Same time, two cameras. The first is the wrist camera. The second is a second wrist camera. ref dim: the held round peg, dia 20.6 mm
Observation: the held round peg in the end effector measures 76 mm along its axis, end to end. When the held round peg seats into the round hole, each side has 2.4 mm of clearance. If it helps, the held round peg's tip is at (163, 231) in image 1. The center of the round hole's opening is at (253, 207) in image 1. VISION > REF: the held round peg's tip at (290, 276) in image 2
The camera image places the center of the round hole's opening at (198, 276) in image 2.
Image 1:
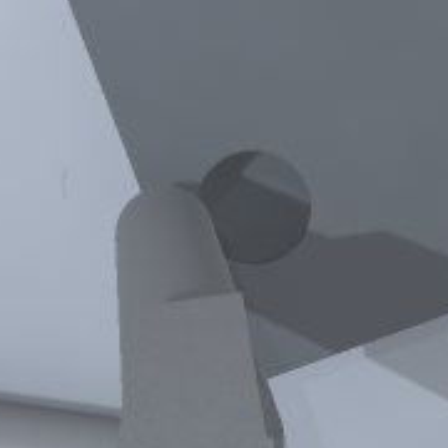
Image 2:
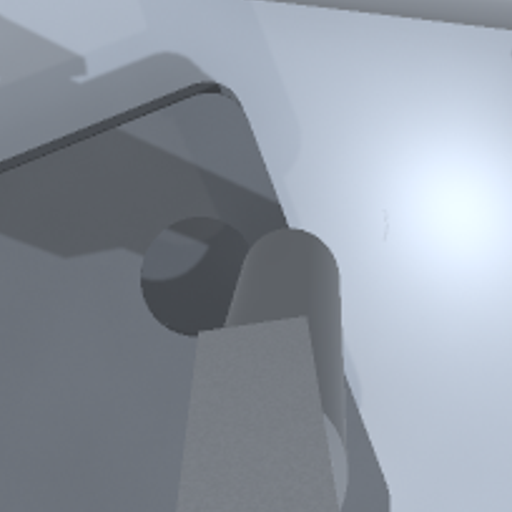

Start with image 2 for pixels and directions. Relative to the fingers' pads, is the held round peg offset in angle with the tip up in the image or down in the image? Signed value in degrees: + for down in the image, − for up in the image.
3
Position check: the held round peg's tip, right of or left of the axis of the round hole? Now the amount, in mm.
right, 19 mm
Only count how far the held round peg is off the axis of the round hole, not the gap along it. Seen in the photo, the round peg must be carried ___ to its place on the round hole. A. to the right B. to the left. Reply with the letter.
B
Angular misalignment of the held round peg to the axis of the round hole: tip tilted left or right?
right
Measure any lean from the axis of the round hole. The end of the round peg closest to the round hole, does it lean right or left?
It leans right.
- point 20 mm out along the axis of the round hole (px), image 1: (255, 243)
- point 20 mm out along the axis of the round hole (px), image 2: (199, 309)
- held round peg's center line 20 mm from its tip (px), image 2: (286, 311)
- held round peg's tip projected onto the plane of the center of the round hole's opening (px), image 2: (286, 263)
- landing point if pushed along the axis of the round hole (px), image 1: (166, 216)
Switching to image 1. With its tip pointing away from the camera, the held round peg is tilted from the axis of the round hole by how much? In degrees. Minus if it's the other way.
1
